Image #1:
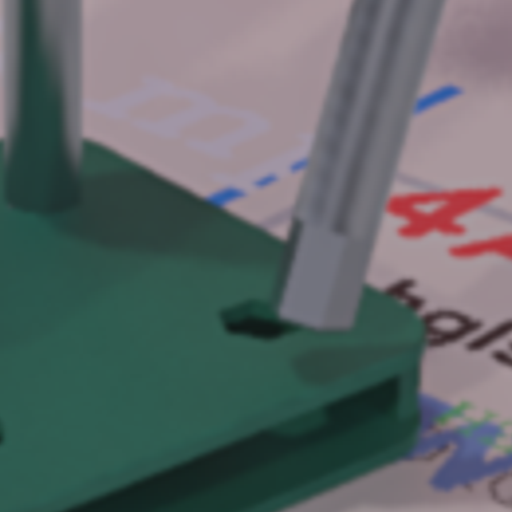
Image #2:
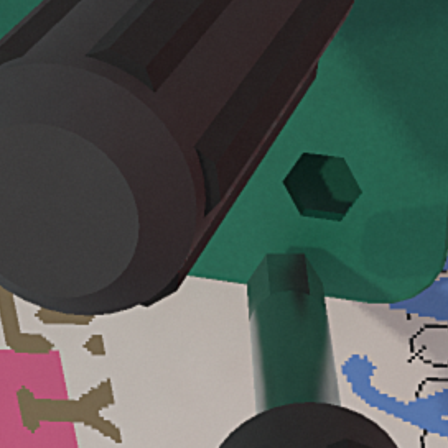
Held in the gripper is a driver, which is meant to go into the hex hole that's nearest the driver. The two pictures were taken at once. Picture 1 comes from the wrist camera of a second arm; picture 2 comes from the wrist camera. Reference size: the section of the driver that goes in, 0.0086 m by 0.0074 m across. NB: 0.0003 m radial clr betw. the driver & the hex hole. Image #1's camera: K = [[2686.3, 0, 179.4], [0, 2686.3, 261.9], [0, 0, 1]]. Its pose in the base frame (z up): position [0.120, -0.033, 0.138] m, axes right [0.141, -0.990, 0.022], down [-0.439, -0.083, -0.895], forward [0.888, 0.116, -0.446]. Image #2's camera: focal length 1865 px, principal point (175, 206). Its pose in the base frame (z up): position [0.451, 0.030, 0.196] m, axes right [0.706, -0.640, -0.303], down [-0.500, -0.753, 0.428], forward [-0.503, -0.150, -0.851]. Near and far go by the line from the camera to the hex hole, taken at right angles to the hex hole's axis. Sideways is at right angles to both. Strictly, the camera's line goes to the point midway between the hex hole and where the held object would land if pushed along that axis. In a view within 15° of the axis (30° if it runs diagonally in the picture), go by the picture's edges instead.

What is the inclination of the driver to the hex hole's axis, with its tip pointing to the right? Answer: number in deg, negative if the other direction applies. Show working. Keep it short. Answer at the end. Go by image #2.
Tip at (284, 280)
30 mm back along its center line: (300, 427)
If it were straight, that would be at (207, 420)
The difference has a component of 84.4 px to the right
At about 10.17 px/mm, that's 84.4 / 10.17 = 8.3 mm
Its tail end leans asin(8.3 / 30) = 16° that way, so its tip points to the left
Answer: -16
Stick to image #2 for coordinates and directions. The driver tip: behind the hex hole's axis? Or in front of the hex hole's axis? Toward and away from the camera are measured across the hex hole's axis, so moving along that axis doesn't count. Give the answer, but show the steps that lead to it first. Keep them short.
Image #2: tip at (284, 280), hex hole at (322, 187)
Image #1: tip at (308, 320), hex hole at (260, 319)
Let g be the gap along the axis, d the offset away from image #2's camera, and s the offset to the right in image #2
s ≈ 1.4 mm
In image #2 it looks 11.3 mm out along the axis: 0.48 g + 0.88 d - 0.01 s = 11.3
In image #1 it looks 0.1 mm out along the axis: 0.89 g - 0.44 d + 0.15 s = 0.1
Solving: g = 4.9 mm, d = 10.2 mm
Answer: Behind
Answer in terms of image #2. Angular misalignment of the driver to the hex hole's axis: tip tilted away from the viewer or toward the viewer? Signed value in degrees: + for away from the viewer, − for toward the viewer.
7
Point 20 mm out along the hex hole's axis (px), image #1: (268, 137)
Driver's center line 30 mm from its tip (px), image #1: (392, 23)
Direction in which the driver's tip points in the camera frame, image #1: [-0.25, 0.94, 0.25]
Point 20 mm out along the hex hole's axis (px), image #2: (276, 268)
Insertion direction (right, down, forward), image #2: [0.30, -0.43, 0.85]
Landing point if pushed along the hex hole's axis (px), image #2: (295, 260)
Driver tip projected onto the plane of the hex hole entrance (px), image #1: (305, 365)
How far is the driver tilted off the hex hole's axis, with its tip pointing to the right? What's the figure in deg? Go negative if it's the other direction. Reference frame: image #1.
-13
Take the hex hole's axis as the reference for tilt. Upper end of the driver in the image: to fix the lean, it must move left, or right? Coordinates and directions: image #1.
left
